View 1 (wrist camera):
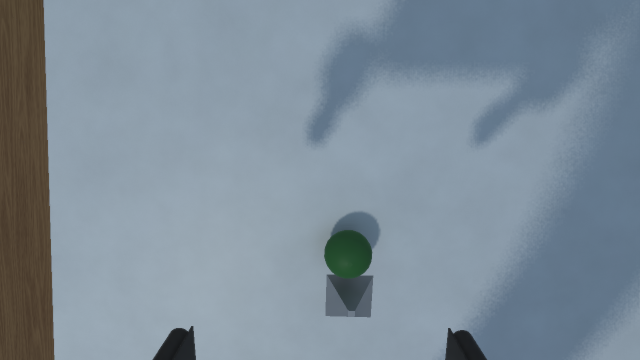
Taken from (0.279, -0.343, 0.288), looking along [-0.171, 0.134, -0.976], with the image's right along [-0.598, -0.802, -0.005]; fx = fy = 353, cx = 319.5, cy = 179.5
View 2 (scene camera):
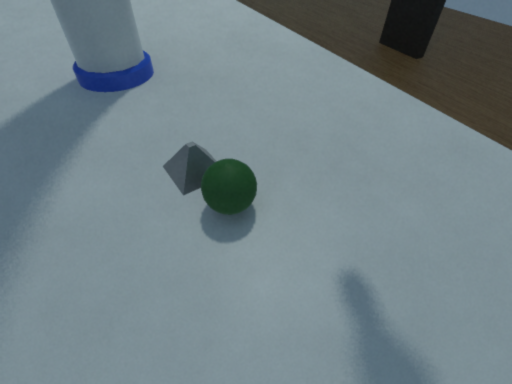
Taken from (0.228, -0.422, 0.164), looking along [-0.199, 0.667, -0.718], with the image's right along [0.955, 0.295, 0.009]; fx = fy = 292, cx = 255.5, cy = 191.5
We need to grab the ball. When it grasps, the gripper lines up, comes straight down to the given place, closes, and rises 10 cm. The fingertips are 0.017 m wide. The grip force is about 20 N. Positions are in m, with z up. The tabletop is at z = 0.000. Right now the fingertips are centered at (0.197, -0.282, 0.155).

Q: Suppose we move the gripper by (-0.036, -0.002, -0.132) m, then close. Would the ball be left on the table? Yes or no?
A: No

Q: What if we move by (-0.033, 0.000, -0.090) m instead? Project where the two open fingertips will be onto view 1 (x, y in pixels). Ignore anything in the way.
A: (270, 290) and (427, 291)

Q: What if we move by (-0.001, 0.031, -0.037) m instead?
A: (177, 329) and (376, 330)
